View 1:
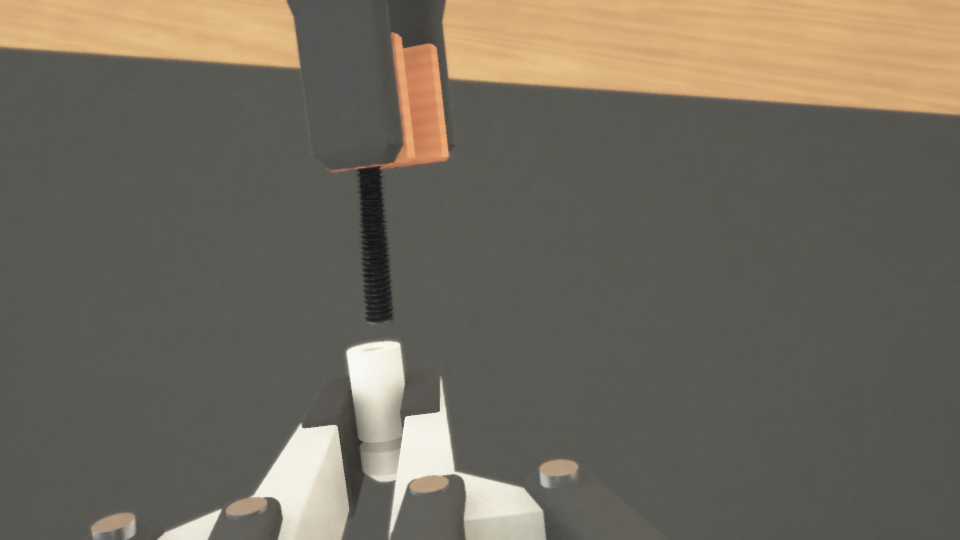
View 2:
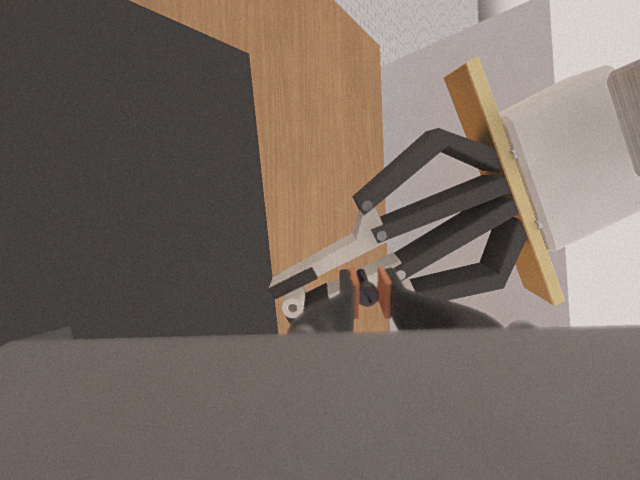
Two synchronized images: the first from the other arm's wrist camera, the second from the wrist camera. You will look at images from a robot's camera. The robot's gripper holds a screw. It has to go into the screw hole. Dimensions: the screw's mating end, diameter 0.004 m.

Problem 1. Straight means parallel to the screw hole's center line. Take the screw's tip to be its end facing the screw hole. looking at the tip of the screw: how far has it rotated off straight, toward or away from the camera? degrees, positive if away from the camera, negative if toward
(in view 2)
+3°

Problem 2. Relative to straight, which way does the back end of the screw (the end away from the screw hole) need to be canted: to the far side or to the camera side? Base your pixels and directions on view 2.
Far side

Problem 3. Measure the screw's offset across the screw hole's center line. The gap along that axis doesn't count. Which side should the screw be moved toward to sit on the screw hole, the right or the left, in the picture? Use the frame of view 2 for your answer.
left

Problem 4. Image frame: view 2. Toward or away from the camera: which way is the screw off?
Toward the camera
